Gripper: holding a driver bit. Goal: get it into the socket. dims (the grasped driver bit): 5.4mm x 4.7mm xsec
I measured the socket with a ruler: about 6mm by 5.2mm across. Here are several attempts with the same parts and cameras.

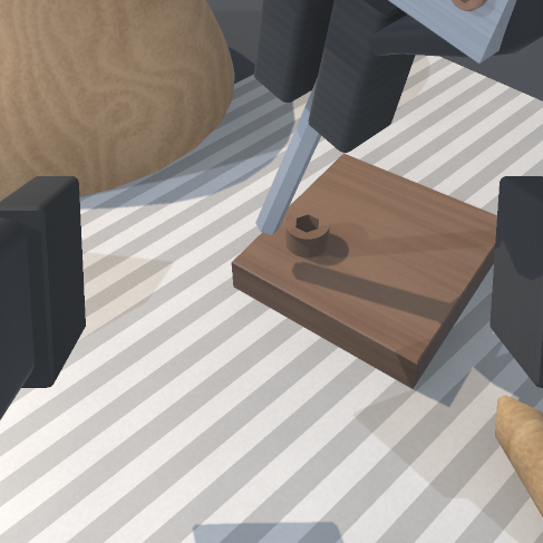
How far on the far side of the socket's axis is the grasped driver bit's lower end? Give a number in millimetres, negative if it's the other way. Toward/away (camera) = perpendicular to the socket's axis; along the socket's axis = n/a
-4.7

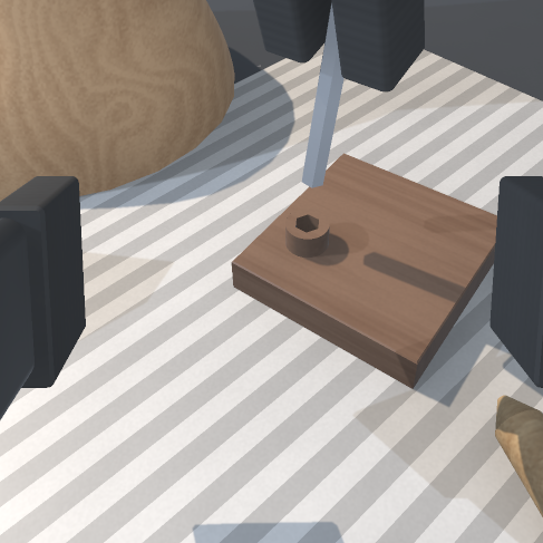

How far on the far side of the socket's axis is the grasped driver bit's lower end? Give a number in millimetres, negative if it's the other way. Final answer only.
1.6

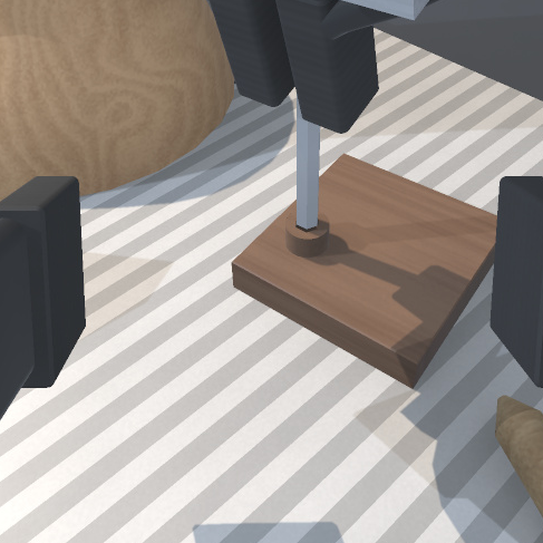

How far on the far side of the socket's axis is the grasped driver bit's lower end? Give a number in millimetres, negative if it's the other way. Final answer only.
0.0

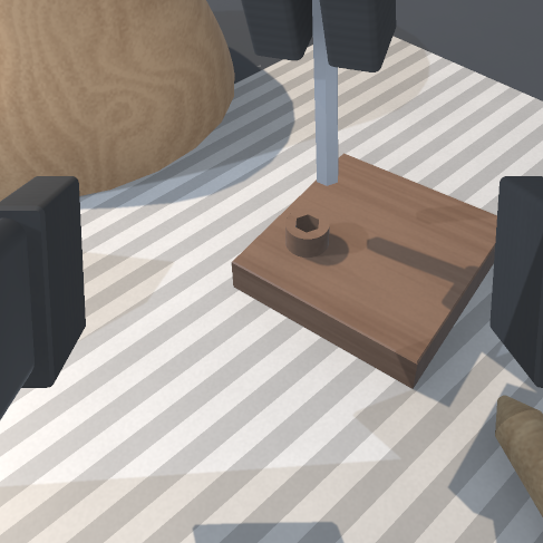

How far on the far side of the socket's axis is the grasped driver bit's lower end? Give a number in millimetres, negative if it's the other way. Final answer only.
5.3

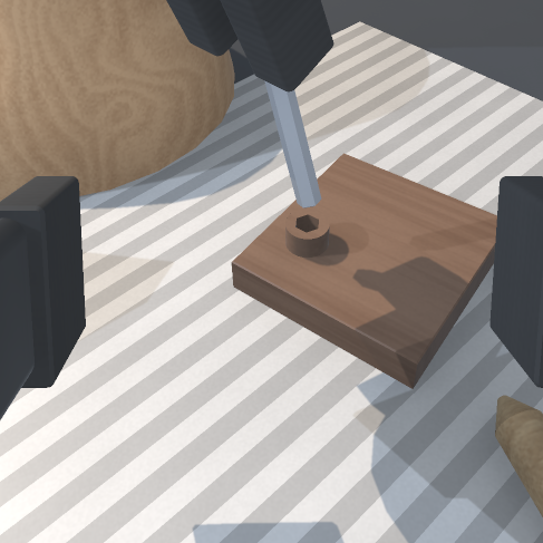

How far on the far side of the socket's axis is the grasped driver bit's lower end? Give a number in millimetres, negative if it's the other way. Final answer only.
-4.2

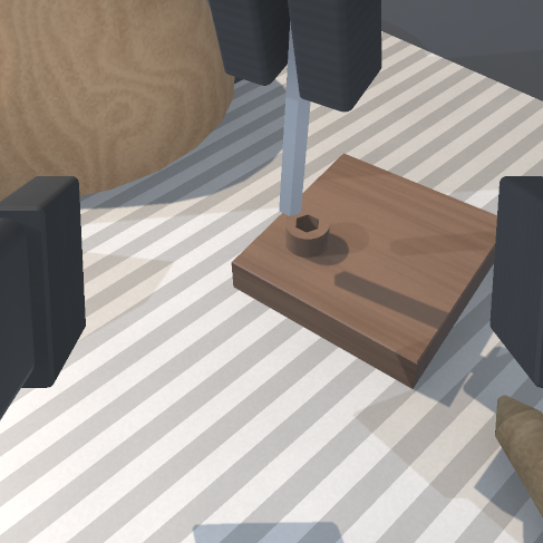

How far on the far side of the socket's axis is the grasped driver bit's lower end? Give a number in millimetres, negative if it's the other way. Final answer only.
-5.2

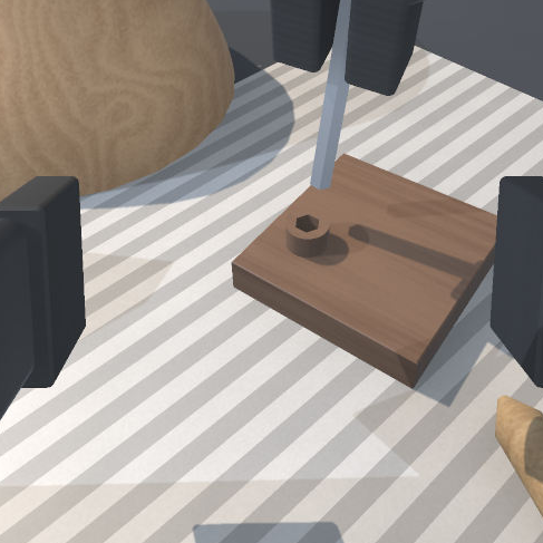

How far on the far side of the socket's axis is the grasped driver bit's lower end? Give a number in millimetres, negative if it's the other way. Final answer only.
8.1

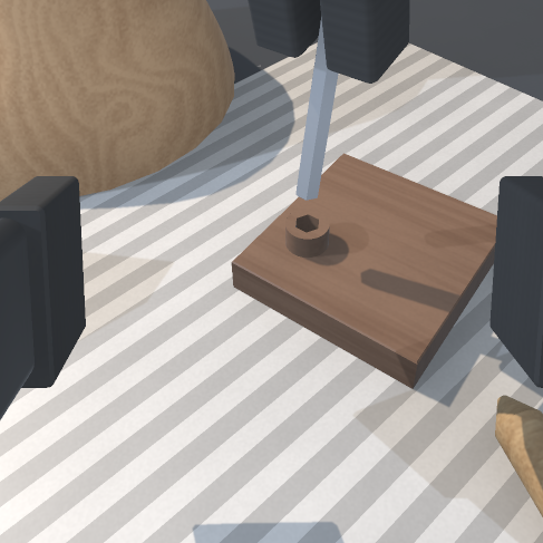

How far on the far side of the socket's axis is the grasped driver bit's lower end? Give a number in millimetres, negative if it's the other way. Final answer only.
-3.4
